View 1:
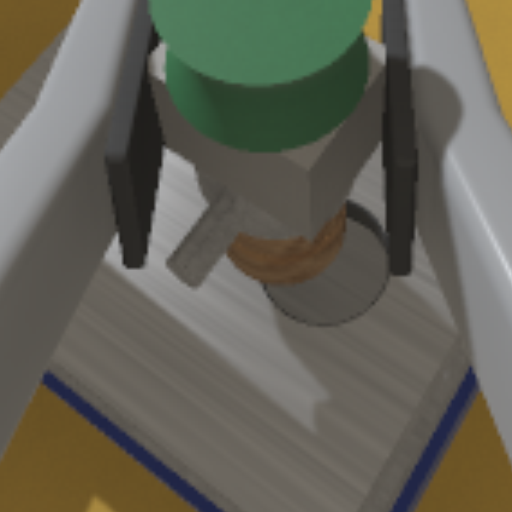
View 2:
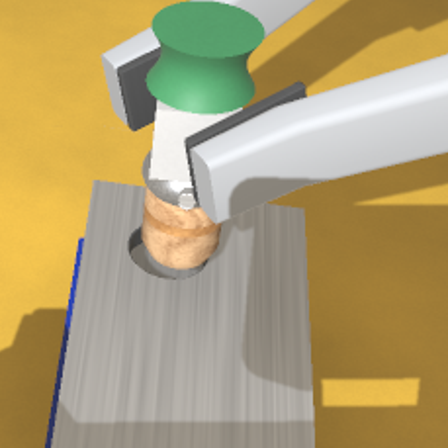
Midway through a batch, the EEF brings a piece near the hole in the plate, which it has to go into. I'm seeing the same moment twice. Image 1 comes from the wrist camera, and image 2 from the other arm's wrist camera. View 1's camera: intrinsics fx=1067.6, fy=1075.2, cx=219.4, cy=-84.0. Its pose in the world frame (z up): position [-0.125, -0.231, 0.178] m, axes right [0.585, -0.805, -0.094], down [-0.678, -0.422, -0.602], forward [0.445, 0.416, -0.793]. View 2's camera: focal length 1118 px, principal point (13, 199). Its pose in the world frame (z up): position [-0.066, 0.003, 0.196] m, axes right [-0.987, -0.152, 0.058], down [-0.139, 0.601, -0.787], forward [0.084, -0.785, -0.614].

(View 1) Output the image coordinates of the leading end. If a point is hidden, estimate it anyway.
(282, 233)
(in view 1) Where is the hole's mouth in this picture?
(323, 257)
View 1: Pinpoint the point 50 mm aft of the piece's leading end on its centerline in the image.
(263, 29)
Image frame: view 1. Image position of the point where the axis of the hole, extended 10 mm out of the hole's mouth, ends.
(316, 227)
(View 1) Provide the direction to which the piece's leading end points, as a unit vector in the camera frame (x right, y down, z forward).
[0.08, 0.64, 0.76]
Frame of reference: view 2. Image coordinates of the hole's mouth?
(168, 249)
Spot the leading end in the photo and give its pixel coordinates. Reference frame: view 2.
(178, 248)
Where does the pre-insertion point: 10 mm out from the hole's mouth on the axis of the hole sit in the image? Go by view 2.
(174, 218)
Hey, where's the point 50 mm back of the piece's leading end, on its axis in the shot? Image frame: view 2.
(203, 59)
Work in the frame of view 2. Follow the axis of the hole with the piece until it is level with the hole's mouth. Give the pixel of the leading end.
(175, 265)
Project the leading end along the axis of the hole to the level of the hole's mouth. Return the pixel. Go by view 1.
(287, 250)
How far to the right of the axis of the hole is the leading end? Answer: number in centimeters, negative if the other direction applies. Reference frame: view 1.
-0.46
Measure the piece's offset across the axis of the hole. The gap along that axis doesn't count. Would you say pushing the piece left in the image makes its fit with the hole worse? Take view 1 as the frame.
Yes
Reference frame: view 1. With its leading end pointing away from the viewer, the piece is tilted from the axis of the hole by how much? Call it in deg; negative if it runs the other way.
1.3
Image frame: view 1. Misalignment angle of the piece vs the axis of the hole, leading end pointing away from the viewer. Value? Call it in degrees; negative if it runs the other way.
1.3
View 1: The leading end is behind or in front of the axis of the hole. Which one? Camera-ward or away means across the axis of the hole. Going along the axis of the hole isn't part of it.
behind
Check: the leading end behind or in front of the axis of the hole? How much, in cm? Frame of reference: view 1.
behind, 0.25 cm
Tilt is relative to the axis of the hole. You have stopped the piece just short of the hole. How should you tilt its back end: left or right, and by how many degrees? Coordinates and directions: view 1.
Left, 4.8°
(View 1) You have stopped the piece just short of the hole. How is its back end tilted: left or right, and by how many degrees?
Right, 4.8°
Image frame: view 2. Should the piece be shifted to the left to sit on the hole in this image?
Yes
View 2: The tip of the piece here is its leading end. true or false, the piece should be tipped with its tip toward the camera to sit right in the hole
false
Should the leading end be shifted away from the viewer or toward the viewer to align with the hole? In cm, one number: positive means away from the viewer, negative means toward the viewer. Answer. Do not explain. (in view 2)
0.48
